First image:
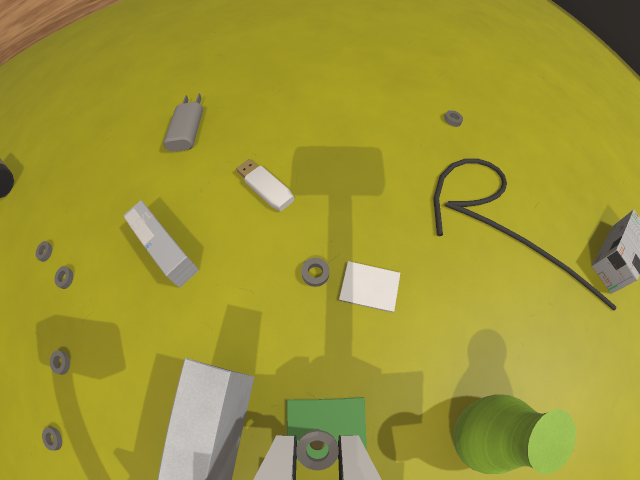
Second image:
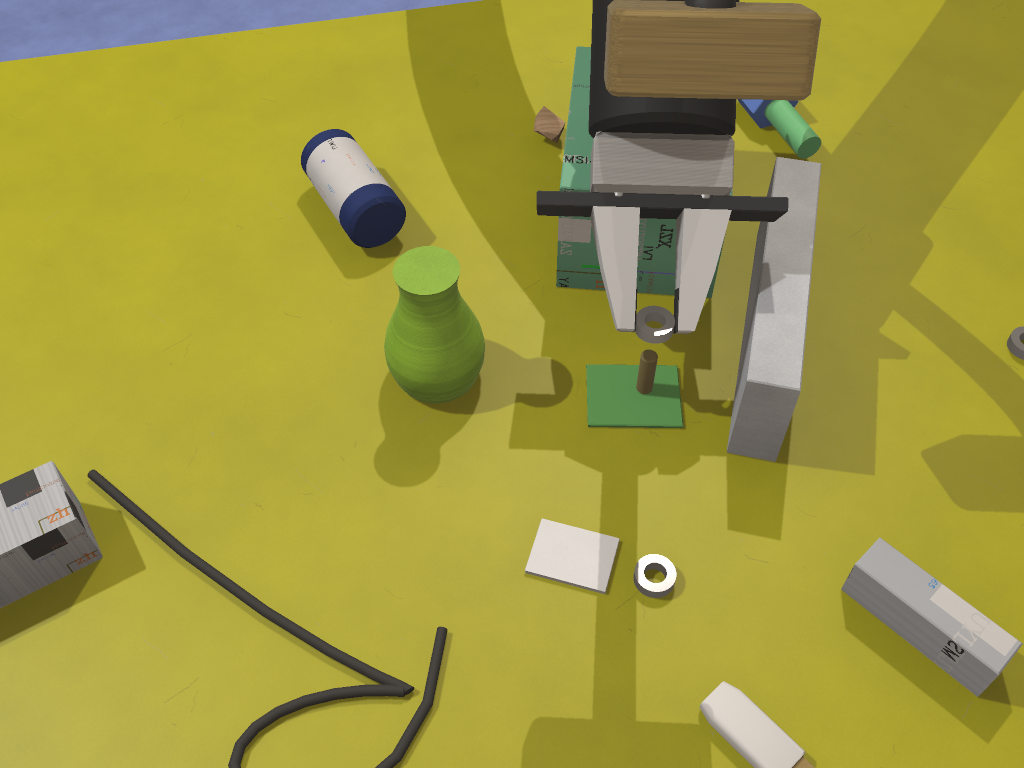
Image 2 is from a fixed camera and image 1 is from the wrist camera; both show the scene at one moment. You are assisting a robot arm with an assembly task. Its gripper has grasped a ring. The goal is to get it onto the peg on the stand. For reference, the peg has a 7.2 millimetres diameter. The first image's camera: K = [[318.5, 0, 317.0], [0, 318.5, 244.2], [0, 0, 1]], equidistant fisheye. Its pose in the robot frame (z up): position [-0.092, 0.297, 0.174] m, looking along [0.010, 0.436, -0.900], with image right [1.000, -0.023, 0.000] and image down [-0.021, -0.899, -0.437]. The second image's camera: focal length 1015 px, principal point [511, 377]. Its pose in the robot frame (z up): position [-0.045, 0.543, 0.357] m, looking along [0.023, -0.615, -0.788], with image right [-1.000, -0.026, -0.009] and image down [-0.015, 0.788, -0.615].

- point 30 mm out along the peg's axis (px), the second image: [656, 307]
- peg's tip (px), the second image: [649, 355]

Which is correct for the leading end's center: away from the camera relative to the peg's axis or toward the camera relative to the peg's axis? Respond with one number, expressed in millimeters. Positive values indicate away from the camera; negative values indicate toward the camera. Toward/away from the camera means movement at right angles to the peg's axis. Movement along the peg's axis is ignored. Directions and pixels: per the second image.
-0.6

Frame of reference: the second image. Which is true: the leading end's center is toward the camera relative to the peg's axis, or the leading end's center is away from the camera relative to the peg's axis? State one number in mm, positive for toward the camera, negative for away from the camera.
+0.6
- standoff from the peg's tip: 17.4 mm
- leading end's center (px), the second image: [653, 329]
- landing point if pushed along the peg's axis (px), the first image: [317, 441]
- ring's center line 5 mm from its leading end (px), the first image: [317, 451]
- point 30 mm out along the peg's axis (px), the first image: [317, 456]
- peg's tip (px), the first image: [317, 443]
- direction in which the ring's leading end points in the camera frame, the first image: [0.01, 0.44, 0.90]
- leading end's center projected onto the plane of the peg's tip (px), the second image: [649, 356]
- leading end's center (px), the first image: [317, 448]
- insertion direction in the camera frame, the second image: [0.01, 0.62, 0.79]
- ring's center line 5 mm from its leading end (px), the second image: [655, 321]
